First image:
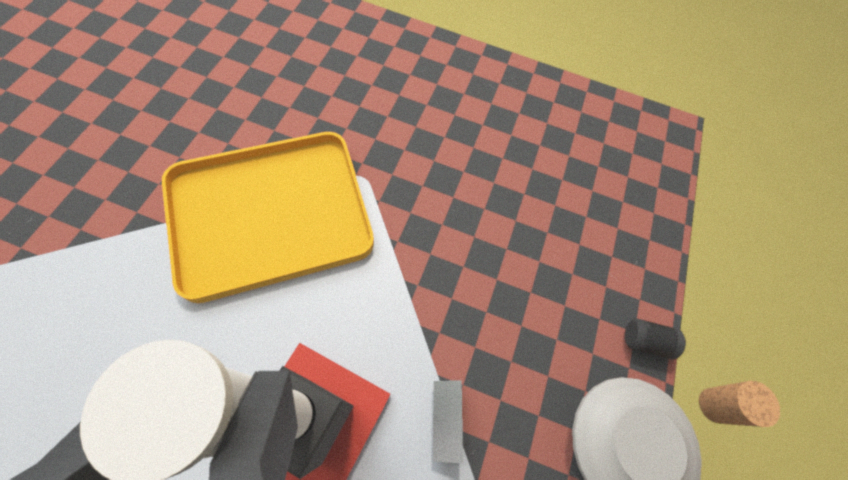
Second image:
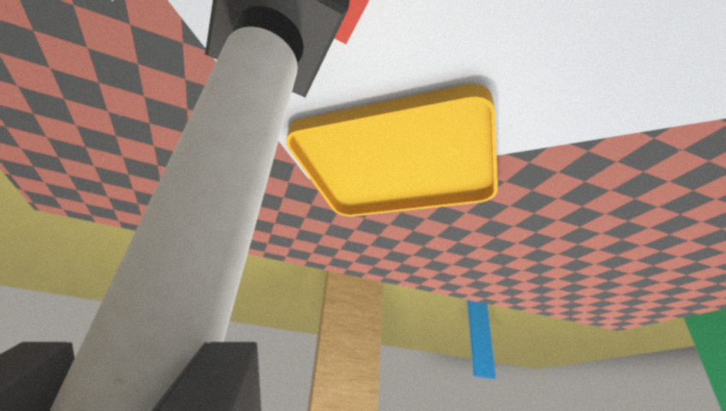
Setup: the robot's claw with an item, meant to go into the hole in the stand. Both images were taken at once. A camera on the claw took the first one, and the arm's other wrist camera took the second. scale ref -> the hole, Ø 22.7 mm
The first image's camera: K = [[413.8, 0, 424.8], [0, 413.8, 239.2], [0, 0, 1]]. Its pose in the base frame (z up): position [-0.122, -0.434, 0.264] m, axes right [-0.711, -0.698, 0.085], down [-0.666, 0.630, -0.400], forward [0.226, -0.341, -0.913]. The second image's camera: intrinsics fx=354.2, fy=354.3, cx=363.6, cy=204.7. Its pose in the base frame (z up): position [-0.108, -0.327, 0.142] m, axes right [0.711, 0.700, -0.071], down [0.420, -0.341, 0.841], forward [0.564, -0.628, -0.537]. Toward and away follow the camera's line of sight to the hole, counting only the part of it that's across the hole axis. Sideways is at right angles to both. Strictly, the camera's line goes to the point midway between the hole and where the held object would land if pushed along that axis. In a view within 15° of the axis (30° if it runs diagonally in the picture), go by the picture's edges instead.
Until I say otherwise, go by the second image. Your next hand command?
It's lined up and straight, so guide it straight in.
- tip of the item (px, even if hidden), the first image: (288, 415)
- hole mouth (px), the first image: (292, 415)
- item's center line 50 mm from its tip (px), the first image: (258, 413)
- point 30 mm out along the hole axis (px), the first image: (277, 414)
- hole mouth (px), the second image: (268, 41)
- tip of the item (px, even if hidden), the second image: (262, 59)
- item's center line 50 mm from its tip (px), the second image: (214, 191)
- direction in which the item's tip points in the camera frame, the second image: [0.07, -0.84, 0.54]
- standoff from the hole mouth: 9.3 mm
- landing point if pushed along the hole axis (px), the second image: (268, 41)
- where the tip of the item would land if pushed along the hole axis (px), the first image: (292, 415)
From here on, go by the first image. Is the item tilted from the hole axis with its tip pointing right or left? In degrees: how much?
left, 0.1°
